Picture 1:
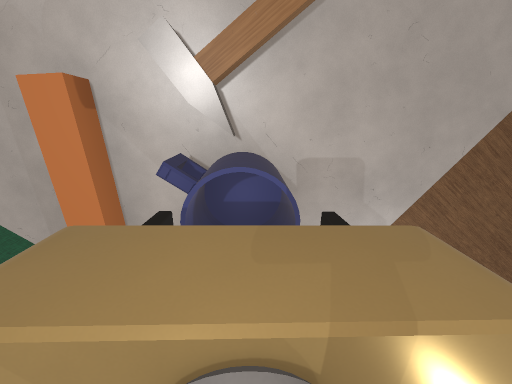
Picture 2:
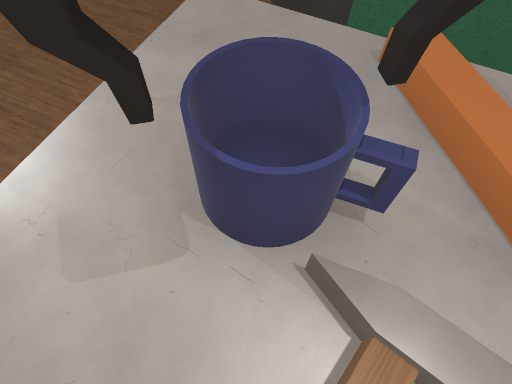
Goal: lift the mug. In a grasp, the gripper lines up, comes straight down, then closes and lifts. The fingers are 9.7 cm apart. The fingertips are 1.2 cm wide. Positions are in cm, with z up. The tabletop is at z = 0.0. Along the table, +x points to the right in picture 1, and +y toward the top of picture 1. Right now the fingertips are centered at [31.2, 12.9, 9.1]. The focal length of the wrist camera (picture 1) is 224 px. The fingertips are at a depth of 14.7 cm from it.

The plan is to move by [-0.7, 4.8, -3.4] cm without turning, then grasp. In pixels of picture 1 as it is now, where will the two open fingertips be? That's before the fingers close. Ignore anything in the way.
[171, 138] and [303, 140]

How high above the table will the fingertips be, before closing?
5.6 cm

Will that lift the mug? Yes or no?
No
